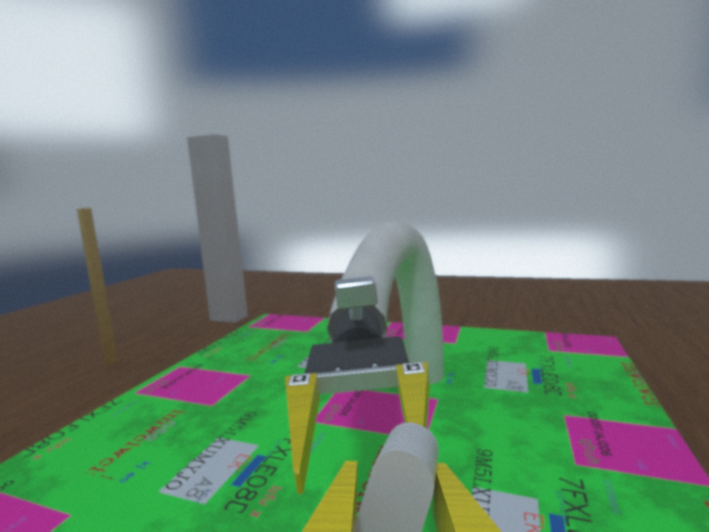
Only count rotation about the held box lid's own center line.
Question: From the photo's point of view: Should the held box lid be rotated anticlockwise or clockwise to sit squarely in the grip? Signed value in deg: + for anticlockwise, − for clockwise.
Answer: 17
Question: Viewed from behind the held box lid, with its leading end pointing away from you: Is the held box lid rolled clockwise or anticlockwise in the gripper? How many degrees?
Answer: 17° clockwise
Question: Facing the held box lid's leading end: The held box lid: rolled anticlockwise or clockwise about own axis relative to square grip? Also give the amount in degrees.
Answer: 17° anticlockwise
